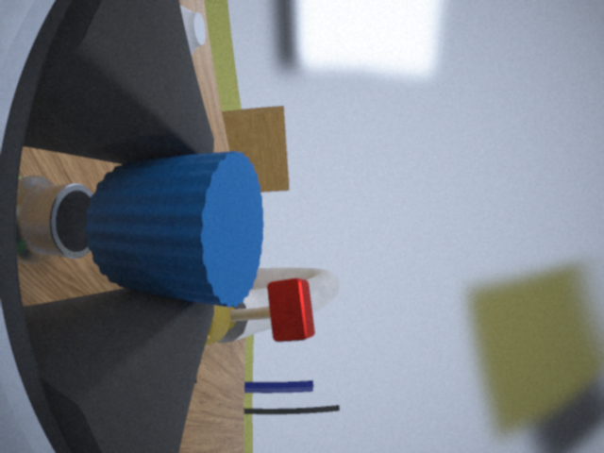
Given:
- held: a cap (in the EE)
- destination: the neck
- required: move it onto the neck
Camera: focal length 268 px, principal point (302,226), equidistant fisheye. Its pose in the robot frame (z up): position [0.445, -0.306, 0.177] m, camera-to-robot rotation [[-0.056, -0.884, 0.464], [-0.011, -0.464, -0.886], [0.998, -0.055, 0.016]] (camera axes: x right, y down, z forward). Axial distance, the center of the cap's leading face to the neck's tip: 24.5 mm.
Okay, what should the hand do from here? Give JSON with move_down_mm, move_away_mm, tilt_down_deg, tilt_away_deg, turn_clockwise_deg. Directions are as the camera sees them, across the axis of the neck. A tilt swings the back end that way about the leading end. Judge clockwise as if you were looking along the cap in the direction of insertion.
{"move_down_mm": -0.5, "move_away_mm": 3.5, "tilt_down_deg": 0, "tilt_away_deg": 8, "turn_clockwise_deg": 0}
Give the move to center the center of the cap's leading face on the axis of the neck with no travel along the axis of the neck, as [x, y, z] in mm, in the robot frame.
[2.0, -2.9, 0.1]
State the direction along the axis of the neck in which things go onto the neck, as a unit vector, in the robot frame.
[0.09, 0.01, -1.00]
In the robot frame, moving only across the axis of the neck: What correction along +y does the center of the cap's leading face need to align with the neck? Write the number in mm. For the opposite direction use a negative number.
-3
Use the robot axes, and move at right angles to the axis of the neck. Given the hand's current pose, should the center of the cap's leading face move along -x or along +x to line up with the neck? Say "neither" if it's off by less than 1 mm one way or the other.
+x
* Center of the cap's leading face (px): (134,225)
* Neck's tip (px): (77,221)
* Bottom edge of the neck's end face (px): (77,257)
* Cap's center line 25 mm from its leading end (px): (230,229)
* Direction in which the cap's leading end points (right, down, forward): [-0.99, -0.03, 0.16]
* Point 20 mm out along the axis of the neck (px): (128,223)
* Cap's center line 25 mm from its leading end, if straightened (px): (237,229)
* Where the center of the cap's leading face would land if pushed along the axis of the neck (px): (69,222)
